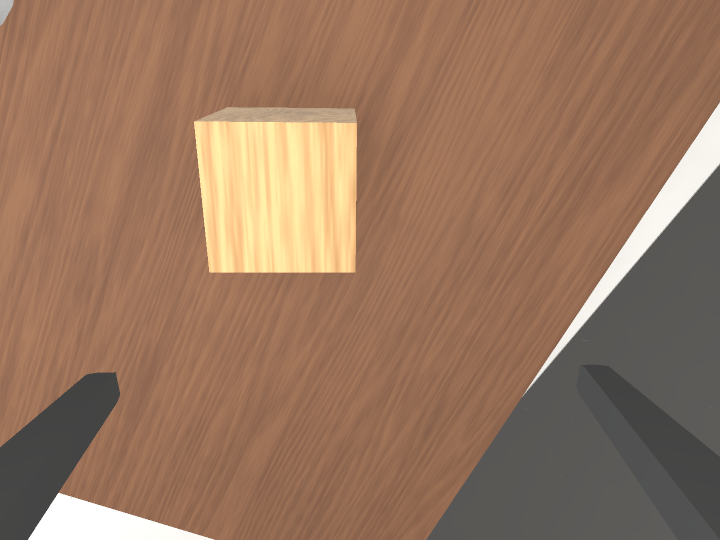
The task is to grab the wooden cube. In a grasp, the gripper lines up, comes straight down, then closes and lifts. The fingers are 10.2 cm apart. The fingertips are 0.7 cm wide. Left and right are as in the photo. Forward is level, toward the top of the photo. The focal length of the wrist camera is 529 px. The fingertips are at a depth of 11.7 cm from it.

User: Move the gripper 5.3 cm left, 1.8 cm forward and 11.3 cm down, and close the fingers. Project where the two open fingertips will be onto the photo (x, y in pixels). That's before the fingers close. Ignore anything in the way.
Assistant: (91, 187) and (344, 185)

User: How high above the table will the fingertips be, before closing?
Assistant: 3.6 cm

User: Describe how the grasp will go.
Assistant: A finger hits the wooden cube on the way in.

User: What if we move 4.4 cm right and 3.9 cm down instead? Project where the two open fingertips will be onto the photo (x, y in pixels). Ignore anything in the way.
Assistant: (323, 303) and (670, 299)
